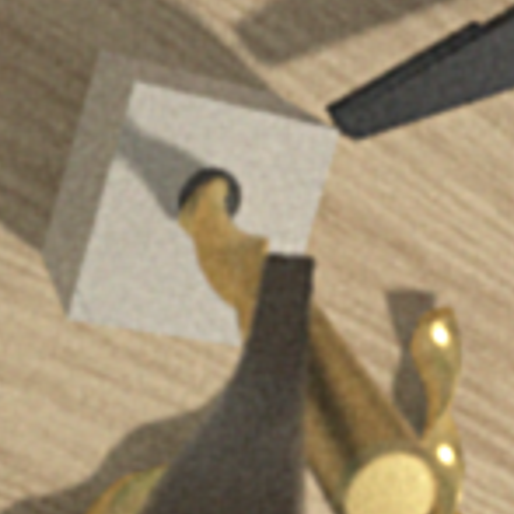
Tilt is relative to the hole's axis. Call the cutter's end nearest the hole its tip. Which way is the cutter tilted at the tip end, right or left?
Right

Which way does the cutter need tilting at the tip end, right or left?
Left

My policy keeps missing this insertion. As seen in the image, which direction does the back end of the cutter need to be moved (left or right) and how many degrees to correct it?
Right, 3 degrees

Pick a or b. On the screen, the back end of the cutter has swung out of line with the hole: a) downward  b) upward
a

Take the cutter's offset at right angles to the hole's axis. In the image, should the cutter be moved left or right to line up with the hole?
Right

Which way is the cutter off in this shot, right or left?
It's off to the left.
